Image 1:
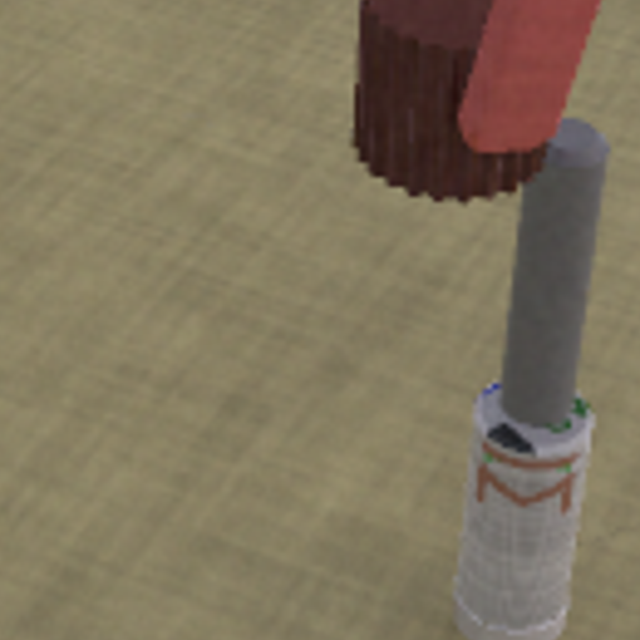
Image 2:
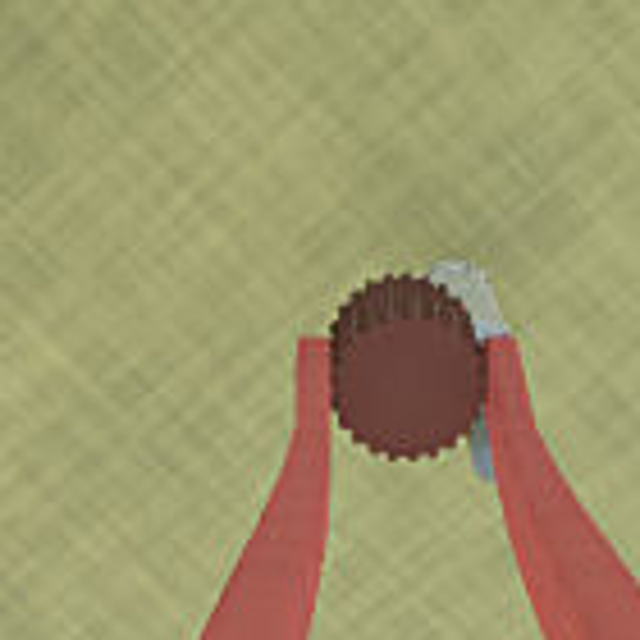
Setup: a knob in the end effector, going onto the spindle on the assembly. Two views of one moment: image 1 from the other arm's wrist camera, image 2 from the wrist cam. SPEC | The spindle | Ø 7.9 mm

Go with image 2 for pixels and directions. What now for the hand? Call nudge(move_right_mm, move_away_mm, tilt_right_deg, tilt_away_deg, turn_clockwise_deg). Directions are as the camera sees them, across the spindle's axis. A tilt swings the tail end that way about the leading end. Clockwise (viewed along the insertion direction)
nudge(8.1, 22.7, 1, 0, 0)
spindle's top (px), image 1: (569, 133)
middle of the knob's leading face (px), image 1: (449, 146)
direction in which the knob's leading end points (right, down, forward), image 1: [-0.05, 0.75, 0.65]
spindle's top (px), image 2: (503, 459)
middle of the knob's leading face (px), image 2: (401, 342)
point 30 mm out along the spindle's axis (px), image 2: (541, 577)
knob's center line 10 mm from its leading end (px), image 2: (406, 373)
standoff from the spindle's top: 12 mm
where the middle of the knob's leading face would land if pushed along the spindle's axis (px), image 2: (395, 309)
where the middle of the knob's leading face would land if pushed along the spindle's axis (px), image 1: (440, 255)

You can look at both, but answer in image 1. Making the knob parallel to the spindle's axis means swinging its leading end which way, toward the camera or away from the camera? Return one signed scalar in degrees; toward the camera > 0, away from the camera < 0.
+0.7
